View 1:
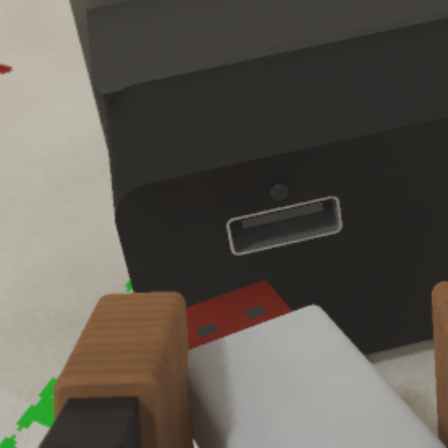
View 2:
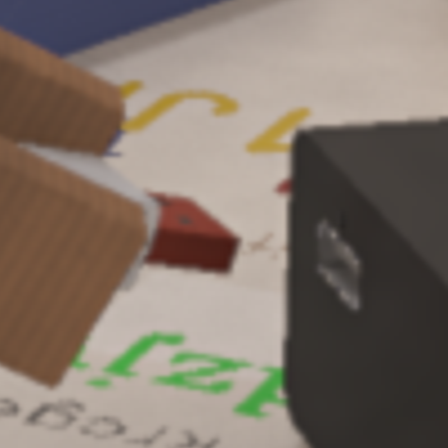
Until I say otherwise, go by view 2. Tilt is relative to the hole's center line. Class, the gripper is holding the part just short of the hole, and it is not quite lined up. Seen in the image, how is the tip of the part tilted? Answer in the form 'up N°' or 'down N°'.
down 10°
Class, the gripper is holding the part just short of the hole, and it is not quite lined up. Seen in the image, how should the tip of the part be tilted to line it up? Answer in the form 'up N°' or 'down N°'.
up 10°
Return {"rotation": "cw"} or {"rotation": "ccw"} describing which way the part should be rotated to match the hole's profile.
{"rotation": "ccw"}
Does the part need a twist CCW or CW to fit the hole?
It needs a 2° twist CCW.
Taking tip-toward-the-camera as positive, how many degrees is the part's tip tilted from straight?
-19 degrees
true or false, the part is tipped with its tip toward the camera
false
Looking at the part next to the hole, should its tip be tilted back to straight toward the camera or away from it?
Its tip should be tilted back toward the camera.
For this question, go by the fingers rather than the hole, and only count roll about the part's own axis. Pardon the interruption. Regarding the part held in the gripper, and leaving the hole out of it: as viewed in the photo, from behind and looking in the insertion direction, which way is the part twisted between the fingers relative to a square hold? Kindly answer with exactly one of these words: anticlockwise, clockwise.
anticlockwise
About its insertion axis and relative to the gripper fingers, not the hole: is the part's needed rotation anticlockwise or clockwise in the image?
clockwise
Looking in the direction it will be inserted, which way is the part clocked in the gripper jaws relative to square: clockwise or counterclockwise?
Counterclockwise
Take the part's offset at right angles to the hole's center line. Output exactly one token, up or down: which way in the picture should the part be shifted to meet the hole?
down
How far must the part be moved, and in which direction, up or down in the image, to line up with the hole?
4.3 mm down
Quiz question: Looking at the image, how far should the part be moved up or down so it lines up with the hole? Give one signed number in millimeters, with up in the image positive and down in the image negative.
-4.3 mm
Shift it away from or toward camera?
Toward
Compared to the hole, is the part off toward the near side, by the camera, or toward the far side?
Toward the far side, 8.6 mm.
